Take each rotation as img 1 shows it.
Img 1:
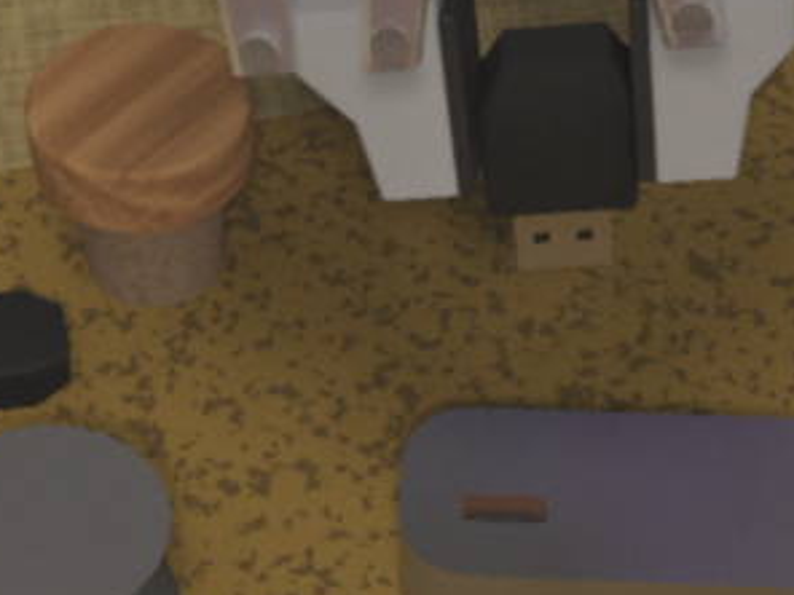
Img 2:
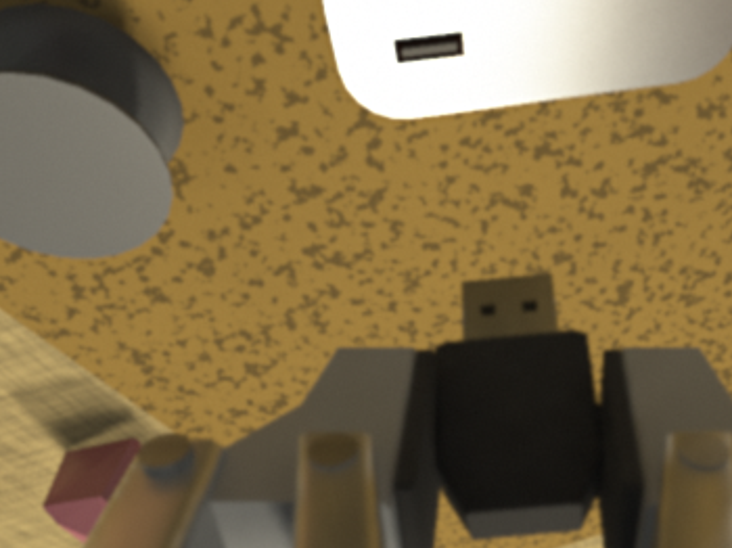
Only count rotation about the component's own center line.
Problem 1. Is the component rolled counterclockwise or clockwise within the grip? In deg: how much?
Counterclockwise, 4°
